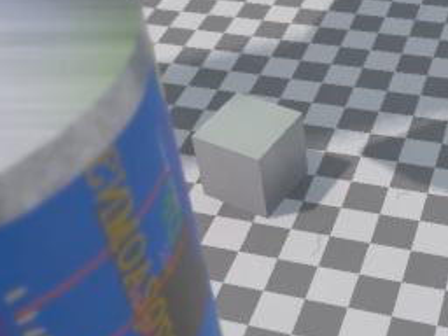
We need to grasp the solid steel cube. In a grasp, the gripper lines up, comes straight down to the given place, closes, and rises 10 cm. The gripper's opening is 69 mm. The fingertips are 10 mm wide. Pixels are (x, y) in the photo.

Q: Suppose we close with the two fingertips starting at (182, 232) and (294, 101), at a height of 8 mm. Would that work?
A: Yes.
